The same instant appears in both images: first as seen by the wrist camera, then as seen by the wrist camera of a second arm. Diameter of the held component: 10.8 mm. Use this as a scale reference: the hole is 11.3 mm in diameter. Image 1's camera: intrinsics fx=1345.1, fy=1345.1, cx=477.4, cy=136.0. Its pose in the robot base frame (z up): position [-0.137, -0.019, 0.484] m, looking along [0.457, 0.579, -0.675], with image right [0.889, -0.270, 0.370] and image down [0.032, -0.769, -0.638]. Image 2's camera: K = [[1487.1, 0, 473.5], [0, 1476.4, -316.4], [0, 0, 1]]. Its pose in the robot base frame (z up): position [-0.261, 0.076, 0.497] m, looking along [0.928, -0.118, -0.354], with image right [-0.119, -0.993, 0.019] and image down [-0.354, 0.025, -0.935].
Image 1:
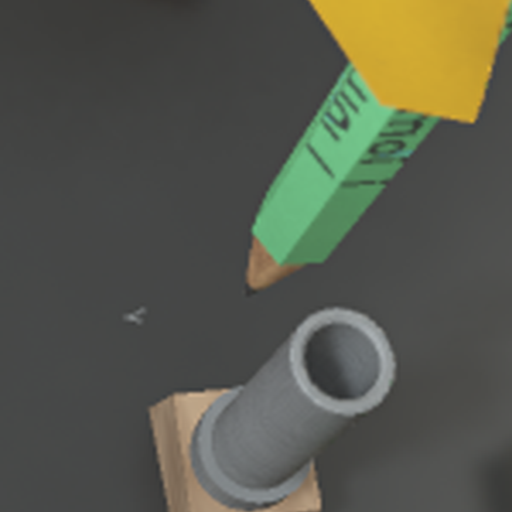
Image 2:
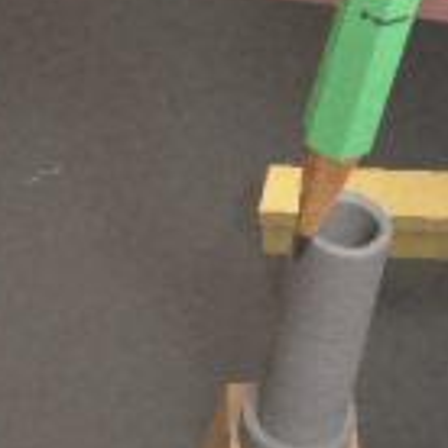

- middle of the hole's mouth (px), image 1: (344, 359)
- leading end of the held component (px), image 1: (248, 292)
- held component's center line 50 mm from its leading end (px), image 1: (360, 136)
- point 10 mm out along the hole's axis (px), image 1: (370, 333)
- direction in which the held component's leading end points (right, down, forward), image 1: [-0.38, 0.42, 0.82]
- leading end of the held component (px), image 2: (297, 258)
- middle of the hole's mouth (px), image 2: (346, 220)
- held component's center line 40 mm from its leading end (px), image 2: (363, 47)
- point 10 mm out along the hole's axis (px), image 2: (358, 170)
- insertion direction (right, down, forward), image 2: [-0.22, 0.92, 0.31]
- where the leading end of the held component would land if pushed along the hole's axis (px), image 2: (293, 277)
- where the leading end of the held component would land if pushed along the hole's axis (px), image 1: (240, 302)
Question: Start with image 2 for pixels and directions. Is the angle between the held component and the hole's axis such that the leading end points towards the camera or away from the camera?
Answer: away
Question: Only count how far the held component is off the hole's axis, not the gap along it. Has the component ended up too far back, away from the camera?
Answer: No
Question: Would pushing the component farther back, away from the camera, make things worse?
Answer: No
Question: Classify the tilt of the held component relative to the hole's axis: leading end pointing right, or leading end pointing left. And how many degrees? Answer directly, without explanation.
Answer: left, 3 degrees
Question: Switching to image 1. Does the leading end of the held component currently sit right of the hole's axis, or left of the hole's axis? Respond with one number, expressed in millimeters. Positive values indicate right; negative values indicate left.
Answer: -15.5
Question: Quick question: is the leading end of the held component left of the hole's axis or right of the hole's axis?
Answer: left
